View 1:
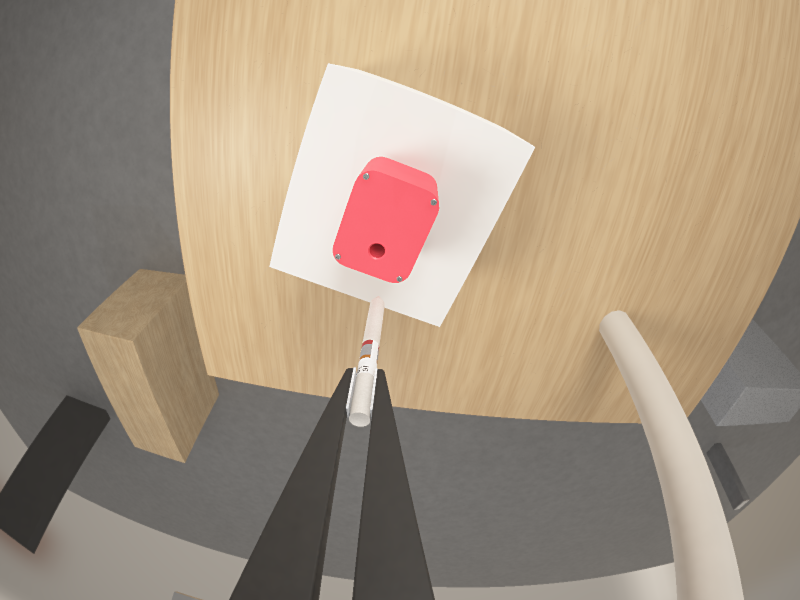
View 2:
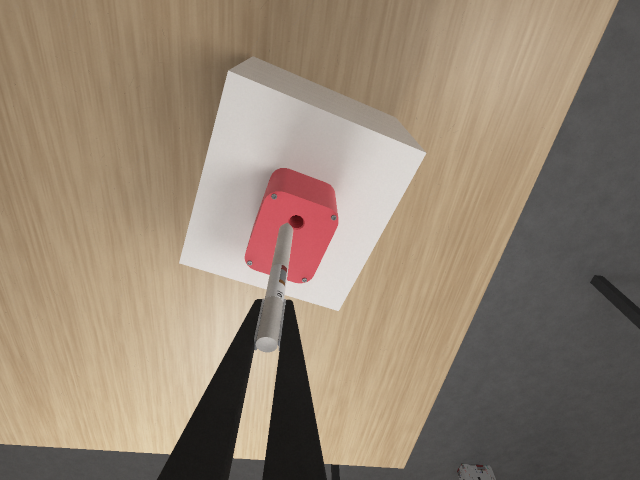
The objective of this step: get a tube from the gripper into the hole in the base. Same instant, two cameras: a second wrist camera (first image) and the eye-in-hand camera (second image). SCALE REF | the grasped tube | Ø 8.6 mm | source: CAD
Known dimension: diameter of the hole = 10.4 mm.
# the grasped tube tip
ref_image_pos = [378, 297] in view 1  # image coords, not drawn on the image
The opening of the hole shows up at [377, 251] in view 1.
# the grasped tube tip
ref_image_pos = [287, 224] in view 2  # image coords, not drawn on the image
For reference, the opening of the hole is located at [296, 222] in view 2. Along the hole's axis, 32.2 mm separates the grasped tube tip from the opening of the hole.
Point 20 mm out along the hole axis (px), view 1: [373, 265]
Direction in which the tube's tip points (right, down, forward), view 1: [0.01, -0.53, 0.85]
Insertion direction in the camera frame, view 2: [-0.02, -0.51, 0.86]
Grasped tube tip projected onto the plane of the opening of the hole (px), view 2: [290, 202]
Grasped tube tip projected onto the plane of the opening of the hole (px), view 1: [383, 272]

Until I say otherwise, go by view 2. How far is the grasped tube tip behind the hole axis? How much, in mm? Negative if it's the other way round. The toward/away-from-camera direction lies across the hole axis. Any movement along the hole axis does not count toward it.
-15.1

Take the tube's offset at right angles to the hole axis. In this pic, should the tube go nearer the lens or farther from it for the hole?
Farther

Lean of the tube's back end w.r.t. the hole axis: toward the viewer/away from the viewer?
Away

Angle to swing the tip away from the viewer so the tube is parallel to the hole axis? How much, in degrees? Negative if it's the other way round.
2

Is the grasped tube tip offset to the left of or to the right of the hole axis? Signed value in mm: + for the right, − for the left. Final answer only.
-5.8

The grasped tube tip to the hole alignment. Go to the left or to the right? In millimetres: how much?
Right, 5.8 mm

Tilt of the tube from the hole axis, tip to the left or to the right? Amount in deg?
Right, 1°

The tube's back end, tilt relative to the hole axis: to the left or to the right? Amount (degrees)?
Left, 1°
